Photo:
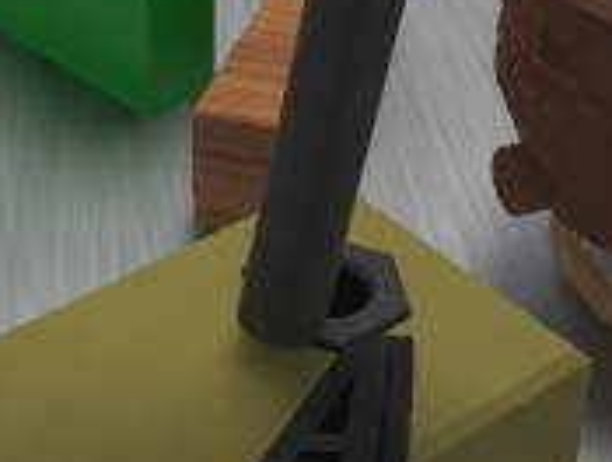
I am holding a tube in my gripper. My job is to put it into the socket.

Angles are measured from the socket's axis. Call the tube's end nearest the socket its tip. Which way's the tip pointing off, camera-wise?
Toward the camera.
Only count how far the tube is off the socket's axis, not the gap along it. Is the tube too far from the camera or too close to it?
Too close to the camera, by 10 mm.
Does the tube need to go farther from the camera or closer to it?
Farther from the camera, by 10 mm.
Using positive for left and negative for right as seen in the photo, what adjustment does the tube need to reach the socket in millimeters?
-6 mm
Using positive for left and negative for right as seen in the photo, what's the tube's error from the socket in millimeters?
+6 mm
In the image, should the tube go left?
No
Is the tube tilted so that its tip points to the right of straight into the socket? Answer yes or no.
no
